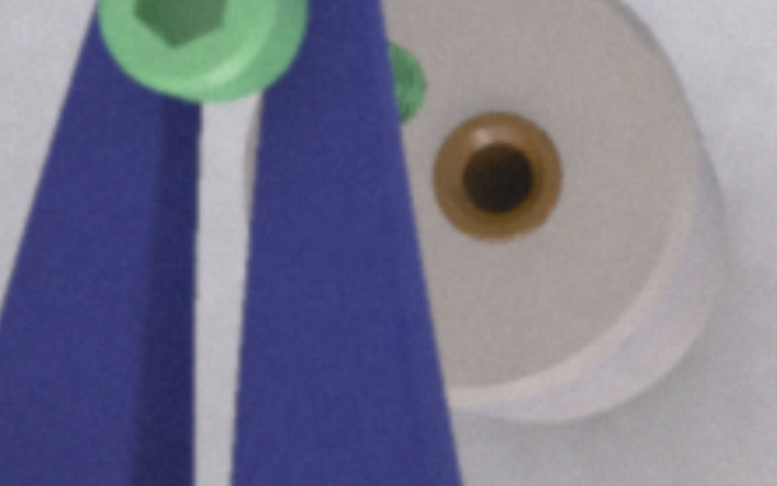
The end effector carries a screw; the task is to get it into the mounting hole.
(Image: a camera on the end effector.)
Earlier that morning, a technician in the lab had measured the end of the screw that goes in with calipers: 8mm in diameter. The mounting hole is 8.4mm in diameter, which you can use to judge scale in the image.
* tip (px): (386, 88)
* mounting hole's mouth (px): (495, 175)
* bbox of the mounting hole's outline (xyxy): [459, 139, 532, 212]
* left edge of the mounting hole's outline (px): (459, 175)
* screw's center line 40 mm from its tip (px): (243, 22)
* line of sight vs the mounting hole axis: 14.6 degrees
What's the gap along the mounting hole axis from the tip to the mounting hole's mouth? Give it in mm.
Hard to tell from nearly end-on: roughly 30 to 51 mm. A side view would help.
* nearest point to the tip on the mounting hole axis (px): (409, 96)
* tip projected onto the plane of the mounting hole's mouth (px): (476, 169)
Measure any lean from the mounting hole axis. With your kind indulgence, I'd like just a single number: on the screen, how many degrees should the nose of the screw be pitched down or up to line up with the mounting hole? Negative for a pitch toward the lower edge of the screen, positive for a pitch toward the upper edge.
-6.1°
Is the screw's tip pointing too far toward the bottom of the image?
No
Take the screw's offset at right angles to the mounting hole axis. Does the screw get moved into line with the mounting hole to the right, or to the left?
right
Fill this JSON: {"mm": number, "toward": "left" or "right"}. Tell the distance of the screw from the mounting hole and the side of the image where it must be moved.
{"mm": 2, "toward": "right"}
